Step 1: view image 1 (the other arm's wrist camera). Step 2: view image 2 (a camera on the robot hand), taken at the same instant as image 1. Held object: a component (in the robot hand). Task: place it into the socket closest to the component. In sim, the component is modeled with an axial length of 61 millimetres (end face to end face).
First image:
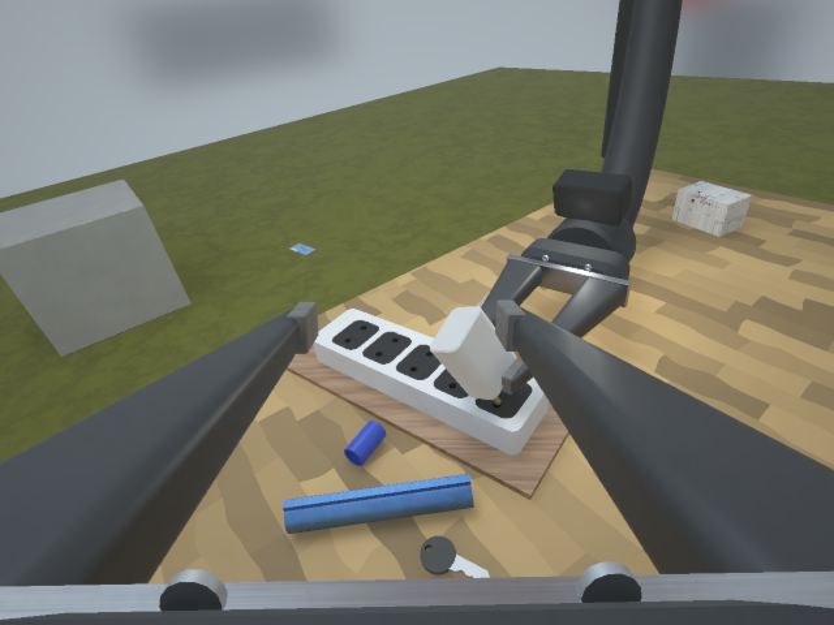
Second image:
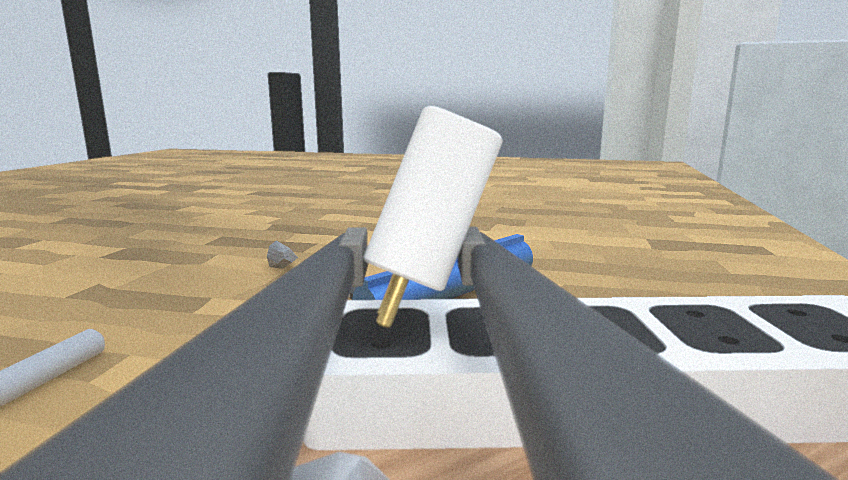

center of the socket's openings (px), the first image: (503, 395)
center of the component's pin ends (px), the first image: (504, 390)
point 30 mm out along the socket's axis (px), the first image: (503, 360)
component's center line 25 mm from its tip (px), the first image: (485, 366)
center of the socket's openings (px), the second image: (383, 330)
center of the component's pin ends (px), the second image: (383, 320)
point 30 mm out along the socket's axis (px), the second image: (381, 234)
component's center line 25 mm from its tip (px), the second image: (413, 243)
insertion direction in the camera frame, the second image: [0.00, 0.96, 0.27]
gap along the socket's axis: 3.5 mm
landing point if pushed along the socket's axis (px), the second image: (383, 331)
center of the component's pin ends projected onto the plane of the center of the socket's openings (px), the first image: (504, 394)
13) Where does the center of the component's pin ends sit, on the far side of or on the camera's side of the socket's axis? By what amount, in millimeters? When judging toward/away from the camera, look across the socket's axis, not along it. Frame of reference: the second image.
0.9 mm to the camera's side
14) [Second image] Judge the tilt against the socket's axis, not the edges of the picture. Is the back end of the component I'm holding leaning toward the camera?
No.
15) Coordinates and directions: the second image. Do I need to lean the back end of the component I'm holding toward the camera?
Yes.
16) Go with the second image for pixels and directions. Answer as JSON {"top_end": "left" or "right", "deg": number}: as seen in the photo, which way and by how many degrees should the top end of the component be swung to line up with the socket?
{"top_end": "left", "deg": 23}
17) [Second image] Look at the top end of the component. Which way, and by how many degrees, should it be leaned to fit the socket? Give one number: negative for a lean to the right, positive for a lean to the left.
+23°
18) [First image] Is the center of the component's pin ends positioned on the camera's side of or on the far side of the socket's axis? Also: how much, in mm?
0.8 mm to the far side
